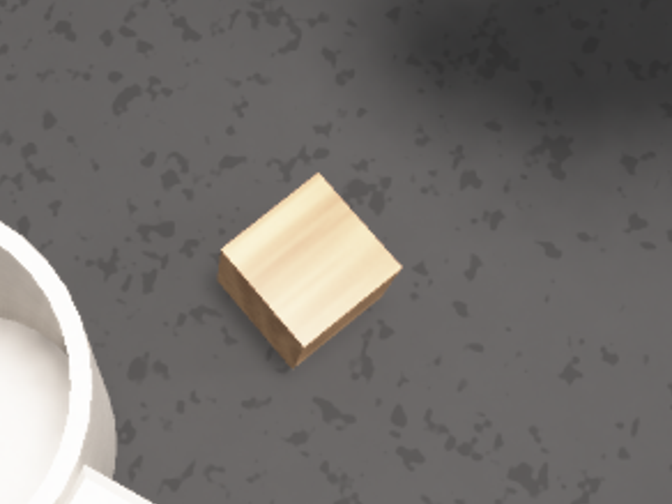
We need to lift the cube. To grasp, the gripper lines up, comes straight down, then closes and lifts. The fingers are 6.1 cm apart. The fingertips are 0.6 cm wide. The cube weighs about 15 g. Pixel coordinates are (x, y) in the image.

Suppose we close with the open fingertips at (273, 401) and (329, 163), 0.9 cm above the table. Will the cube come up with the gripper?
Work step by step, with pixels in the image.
Way in: clear.
The fingers overlap it by 2.0 cm from their tips.
Width at the pads: 3.9 cm
Once gripped, the pads press on it about 10° from head-on.
Weight: about 15 g
Center of mass: (304, 274), 0.0 cm horizontally from the middle of where it's gripped
The pads can hold that.
Answer: Yes
